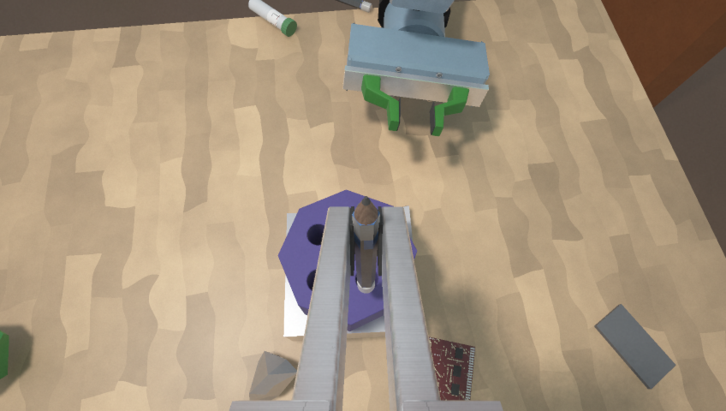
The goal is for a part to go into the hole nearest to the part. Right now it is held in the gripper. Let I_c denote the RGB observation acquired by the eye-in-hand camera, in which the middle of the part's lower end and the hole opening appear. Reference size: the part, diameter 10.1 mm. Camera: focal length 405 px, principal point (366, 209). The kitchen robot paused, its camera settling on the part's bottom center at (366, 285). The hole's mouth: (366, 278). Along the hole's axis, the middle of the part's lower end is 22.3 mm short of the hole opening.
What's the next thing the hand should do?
Swing the part's tail end 3 degrees to the right and 4 degrees toward the bottom of the picture, pivoting on its bottom. Shift the part 9 mm toward the top of the picture. Then slide it straight in.
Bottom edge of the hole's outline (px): (366, 290)
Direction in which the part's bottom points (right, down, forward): [0.00, 0.43, 0.90]
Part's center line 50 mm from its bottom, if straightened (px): (371, 264)
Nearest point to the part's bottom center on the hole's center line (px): (368, 270)
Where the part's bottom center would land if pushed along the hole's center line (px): (364, 291)
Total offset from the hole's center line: 9 mm
